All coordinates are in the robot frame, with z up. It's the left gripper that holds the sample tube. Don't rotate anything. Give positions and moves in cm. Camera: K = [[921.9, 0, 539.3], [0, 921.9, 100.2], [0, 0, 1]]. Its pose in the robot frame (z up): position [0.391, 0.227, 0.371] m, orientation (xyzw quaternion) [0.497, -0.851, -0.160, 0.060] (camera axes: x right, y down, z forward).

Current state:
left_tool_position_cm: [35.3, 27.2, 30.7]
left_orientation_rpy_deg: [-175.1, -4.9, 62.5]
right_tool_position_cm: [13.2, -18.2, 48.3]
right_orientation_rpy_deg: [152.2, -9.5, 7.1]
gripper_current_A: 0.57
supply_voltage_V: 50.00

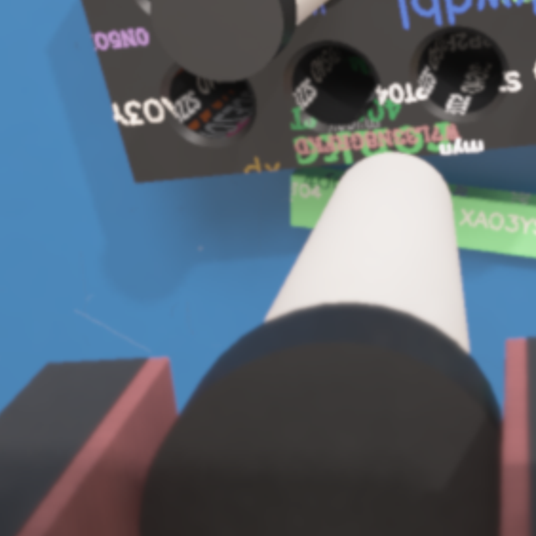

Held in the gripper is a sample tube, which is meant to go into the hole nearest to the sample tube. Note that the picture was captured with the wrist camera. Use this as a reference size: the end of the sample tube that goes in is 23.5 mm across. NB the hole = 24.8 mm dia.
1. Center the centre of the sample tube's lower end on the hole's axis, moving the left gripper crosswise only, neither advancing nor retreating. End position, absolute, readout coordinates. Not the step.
[35.3, 27.0, 30.7]

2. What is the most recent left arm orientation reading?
[-175.1, -4.9, 62.5]

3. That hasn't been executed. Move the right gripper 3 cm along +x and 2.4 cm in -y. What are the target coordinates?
[16.2, -20.6, 48.3]
